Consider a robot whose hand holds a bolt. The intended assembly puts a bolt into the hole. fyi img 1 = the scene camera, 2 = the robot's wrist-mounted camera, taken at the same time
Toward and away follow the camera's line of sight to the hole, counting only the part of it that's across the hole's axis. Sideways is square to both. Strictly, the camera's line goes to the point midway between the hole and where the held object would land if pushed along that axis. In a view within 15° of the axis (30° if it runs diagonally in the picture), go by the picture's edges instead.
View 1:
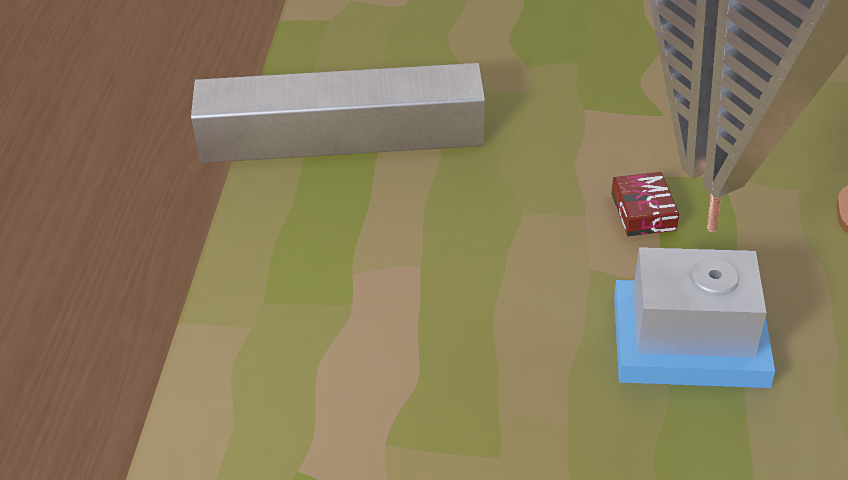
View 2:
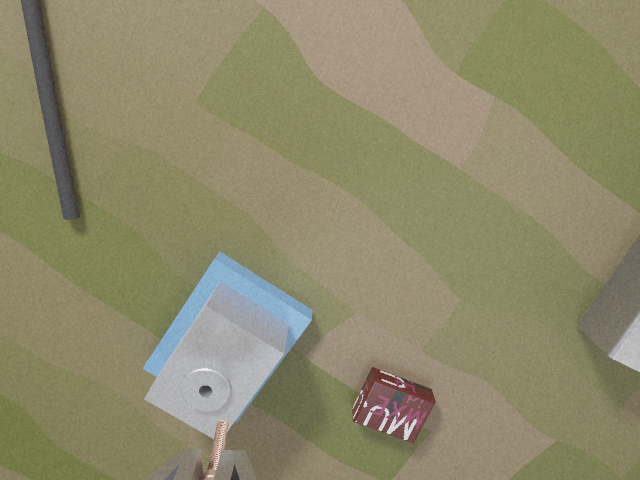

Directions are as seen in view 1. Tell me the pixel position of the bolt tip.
(711, 228)
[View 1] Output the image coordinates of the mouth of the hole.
(715, 274)
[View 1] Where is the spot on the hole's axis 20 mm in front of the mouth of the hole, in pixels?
(725, 224)
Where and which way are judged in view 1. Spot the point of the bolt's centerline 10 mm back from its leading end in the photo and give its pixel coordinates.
(715, 201)
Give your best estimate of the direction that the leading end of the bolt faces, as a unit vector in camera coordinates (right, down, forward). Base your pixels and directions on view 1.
[0.06, 0.76, 0.65]
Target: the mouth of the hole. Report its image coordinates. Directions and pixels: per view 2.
(205, 391)
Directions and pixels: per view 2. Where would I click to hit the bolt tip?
(222, 424)
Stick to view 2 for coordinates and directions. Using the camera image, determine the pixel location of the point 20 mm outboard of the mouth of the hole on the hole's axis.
(187, 436)
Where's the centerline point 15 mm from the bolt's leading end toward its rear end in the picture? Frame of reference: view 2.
(215, 463)
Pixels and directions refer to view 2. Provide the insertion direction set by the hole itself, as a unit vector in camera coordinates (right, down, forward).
[0.02, -0.28, 0.96]
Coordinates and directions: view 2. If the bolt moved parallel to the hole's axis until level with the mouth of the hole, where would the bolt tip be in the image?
(230, 399)
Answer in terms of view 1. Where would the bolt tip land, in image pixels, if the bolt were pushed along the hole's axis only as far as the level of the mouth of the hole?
(706, 257)
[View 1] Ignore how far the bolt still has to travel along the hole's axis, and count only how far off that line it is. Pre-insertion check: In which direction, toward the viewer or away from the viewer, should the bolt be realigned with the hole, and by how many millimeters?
Toward the viewer, 6 mm
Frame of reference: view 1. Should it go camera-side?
Yes.
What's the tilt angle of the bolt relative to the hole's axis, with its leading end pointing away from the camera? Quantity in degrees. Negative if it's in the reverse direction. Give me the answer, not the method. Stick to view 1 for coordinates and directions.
-3.0
